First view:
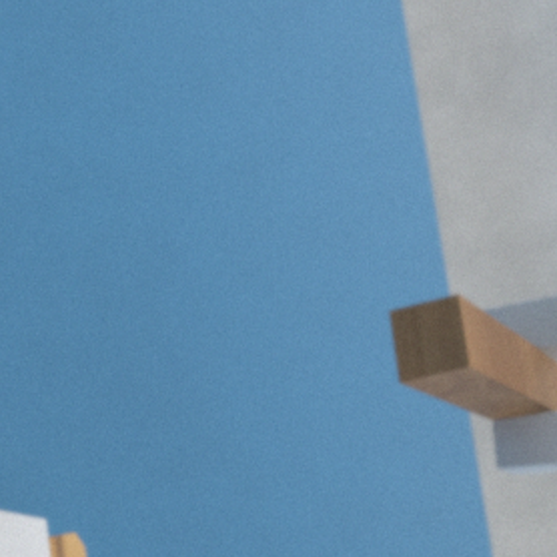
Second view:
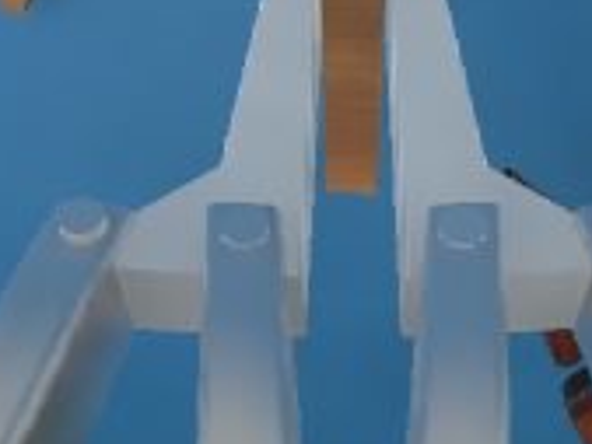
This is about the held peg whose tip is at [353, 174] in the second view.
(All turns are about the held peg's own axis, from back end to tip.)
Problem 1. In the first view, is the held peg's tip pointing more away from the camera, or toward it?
toward

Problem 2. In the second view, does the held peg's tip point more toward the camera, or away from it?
away

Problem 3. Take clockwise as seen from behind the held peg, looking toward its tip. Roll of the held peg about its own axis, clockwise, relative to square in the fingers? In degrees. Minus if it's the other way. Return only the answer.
4
